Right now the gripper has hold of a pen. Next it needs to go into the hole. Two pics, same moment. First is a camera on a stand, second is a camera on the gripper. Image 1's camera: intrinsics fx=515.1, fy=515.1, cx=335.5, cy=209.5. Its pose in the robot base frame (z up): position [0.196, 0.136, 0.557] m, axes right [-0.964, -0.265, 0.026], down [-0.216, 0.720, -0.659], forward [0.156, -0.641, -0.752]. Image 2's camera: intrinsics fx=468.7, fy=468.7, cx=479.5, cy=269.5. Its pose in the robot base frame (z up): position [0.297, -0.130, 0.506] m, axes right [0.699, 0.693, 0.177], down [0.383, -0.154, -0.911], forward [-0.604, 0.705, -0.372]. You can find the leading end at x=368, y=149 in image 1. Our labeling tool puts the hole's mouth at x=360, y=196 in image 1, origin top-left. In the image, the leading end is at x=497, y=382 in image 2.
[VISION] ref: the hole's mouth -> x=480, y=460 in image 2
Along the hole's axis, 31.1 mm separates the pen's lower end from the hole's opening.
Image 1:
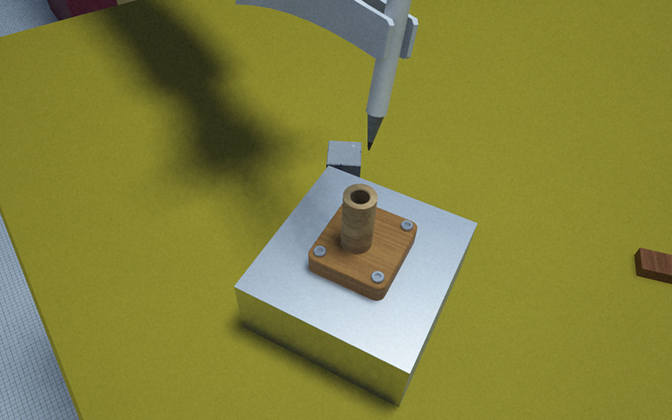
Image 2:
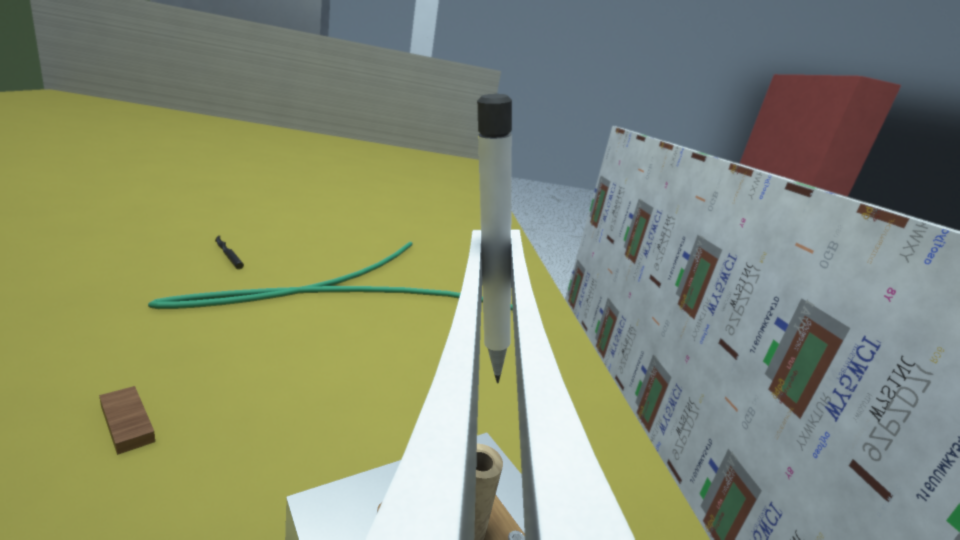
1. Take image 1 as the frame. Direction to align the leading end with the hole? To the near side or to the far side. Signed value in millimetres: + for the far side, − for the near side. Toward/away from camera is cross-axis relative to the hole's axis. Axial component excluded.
2.7
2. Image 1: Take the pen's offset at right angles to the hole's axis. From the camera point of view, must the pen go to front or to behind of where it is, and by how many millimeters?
To behind, 2.7 mm
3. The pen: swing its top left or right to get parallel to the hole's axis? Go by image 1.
left
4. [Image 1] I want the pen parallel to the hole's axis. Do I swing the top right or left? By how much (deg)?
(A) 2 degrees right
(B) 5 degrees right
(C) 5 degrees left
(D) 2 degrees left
C
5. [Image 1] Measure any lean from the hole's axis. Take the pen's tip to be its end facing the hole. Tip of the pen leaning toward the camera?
Yes
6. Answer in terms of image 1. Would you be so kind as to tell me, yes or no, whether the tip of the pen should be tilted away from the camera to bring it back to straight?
Yes
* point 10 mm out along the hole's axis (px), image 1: x=361, y=180
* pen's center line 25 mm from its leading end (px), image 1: x=380, y=93
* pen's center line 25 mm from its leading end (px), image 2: x=497, y=321
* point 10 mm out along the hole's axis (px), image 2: x=486, y=438
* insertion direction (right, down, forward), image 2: [-0.18, 0.91, 0.37]
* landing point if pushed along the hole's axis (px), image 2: x=481, y=453
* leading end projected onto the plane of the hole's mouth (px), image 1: x=363, y=200
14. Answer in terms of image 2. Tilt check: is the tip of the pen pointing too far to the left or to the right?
right
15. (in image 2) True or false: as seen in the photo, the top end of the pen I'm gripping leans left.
True
